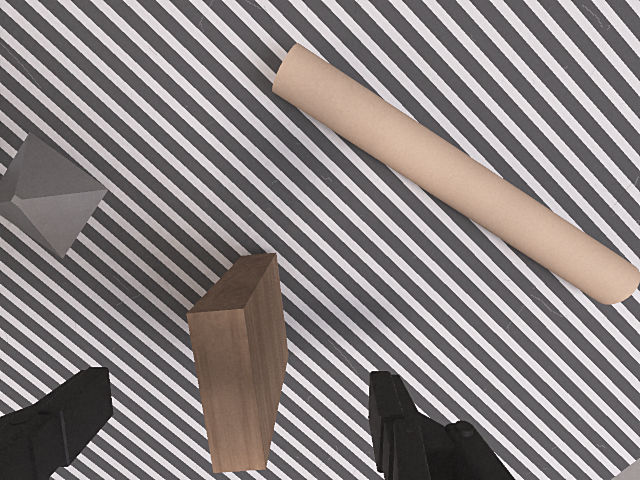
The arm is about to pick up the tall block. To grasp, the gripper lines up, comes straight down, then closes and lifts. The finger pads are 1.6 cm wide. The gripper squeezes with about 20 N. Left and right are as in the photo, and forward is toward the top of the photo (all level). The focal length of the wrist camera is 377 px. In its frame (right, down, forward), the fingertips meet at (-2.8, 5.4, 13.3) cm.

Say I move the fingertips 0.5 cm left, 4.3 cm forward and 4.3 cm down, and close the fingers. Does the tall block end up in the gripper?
No.

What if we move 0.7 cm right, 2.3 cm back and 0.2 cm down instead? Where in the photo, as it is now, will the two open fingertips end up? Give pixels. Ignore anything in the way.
(139, 444) and (386, 448)
